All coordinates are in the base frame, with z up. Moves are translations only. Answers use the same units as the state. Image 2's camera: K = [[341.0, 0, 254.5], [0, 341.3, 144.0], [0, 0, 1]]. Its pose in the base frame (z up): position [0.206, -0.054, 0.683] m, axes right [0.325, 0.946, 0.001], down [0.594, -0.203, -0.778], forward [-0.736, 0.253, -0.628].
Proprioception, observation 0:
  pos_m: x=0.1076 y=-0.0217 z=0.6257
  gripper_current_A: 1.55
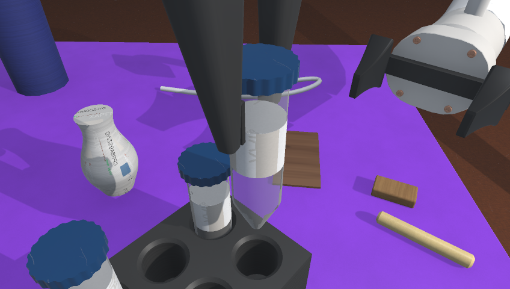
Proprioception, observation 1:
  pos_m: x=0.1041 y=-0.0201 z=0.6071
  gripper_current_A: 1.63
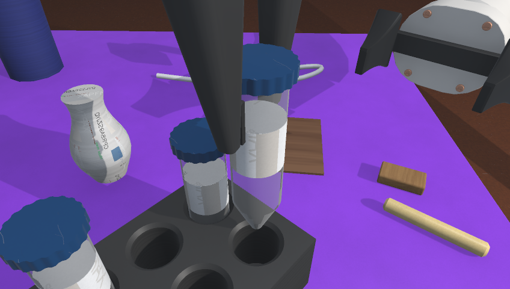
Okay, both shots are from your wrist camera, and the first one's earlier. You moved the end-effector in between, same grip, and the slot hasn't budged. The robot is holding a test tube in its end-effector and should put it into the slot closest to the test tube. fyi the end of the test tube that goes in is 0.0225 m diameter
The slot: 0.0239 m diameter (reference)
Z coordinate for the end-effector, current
0.6071
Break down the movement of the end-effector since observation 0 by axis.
x=-0.0035 y=0.0016 z=-0.0186
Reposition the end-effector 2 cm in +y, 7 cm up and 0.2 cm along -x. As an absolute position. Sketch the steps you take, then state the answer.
Now at x=0.1041 y=-0.0201 z=0.6071
Move by x=-0.0020 y=0.0200 z=0.0700
x: 0.1041 - 0.0020 = 0.1021
y: -0.0201 + 0.0200 = -0.0001
z: 0.6071 + 0.0700 = 0.6771
Final answer: x=0.1021 y=-0.0001 z=0.6771
